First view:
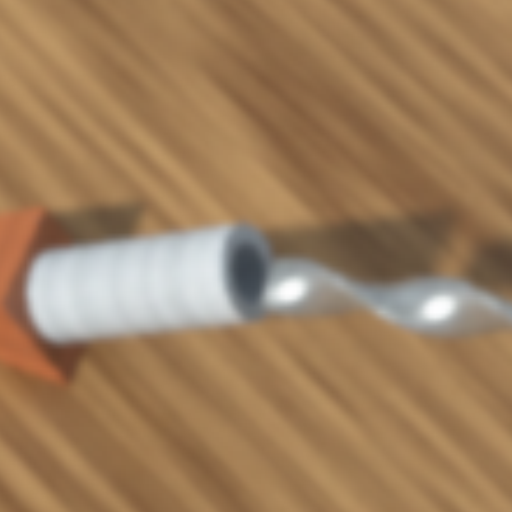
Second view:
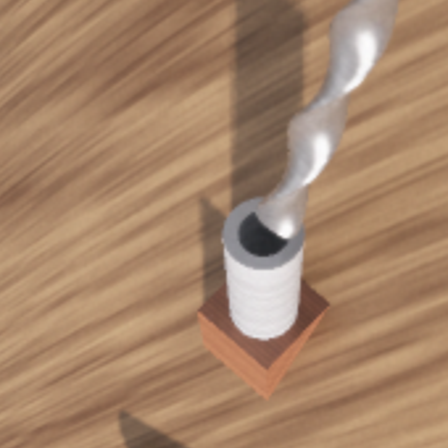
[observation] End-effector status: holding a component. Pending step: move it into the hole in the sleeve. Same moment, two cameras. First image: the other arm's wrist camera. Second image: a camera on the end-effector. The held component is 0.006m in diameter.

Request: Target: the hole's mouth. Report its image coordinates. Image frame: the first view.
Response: (249, 272)
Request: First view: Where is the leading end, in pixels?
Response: (272, 284)
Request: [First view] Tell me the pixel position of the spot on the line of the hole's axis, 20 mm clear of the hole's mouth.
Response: (423, 251)
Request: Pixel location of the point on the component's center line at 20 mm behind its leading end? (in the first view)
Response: (466, 310)
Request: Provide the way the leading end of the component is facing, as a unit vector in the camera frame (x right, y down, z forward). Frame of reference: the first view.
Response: [-0.86, -0.10, 0.50]
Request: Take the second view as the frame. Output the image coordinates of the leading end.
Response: (275, 223)
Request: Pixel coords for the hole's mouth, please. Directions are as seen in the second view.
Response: (263, 233)
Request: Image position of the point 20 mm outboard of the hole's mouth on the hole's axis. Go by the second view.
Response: (264, 150)
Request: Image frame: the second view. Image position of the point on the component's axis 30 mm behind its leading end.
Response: (354, 43)
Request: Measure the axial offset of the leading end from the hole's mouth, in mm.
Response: 2.5 mm
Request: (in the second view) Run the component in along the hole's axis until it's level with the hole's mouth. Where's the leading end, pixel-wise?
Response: (275, 232)
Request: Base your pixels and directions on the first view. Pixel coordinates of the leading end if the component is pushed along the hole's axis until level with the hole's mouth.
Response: (251, 286)
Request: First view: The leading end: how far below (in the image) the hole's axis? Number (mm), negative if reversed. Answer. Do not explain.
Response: 1.4
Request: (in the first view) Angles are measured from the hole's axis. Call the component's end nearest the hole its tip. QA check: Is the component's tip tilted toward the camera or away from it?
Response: The tip is tilted 12° toward the camera.
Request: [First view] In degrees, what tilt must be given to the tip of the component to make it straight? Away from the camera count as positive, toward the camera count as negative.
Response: +12°
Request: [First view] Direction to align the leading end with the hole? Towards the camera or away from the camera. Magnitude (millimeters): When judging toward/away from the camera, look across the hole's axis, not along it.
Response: Towards, 0.1 mm
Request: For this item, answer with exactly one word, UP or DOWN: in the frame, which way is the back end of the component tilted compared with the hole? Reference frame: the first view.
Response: DOWN
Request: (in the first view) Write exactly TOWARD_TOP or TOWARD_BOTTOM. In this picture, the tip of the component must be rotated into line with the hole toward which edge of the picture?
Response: TOWARD_BOTTOM
